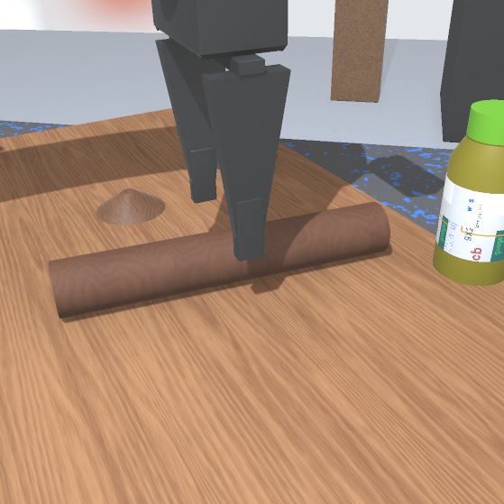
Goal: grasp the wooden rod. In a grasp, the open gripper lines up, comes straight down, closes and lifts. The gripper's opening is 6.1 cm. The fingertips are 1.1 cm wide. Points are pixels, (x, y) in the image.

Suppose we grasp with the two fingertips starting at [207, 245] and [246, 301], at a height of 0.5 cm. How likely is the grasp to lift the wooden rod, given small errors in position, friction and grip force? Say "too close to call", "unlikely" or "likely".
likely
